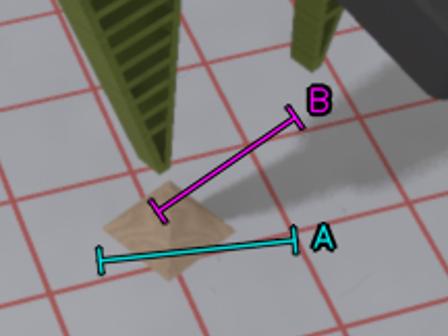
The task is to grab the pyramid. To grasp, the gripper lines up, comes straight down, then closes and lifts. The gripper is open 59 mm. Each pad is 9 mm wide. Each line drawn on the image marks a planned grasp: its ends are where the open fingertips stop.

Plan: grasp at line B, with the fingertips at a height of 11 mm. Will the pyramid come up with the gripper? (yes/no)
no
